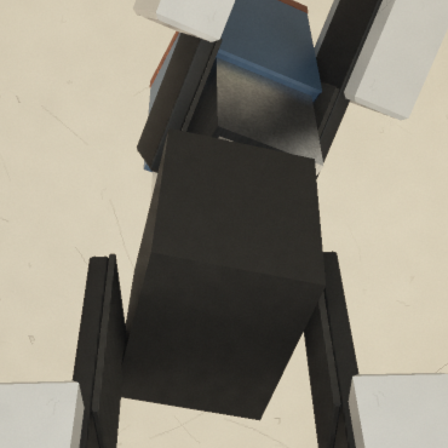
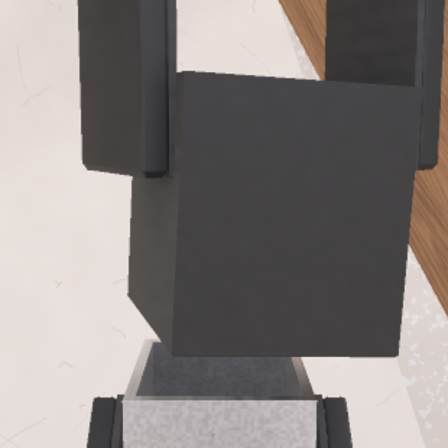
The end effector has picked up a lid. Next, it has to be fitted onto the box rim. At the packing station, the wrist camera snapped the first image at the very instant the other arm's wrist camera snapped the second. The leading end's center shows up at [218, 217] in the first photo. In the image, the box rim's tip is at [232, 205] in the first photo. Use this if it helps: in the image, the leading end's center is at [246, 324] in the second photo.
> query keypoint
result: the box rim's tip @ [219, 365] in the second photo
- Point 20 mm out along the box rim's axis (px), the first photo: [234, 279]
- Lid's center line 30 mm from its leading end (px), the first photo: [211, 339]
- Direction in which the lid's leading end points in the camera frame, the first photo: [0.04, -0.65, 0.76]
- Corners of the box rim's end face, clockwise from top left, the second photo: [144, 339], [294, 339], [316, 400], [122, 400]
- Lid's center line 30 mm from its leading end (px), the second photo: [260, 95]
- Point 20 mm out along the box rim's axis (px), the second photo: [219, 219]
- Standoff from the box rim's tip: 6.0 mm
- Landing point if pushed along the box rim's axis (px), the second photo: [246, 367]
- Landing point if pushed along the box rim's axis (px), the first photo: [218, 196]
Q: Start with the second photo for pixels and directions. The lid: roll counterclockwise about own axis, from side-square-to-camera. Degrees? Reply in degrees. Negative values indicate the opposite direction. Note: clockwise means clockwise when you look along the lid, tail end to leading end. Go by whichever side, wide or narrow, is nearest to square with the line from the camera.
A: +15
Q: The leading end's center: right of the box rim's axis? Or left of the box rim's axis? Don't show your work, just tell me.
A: Right
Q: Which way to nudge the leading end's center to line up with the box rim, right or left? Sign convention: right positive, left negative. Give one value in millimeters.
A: -3.6
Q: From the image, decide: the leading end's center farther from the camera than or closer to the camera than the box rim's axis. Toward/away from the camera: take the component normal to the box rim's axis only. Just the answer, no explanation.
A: Closer
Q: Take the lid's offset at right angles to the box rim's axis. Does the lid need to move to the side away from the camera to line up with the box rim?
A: Yes
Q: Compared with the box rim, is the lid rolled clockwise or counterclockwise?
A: Counterclockwise
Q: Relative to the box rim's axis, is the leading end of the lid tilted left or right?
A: Left
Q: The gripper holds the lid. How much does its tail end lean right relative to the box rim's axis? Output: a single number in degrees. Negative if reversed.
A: +3
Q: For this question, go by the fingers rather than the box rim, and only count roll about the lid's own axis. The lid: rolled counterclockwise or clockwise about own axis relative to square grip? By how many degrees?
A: Clockwise, 14 degrees
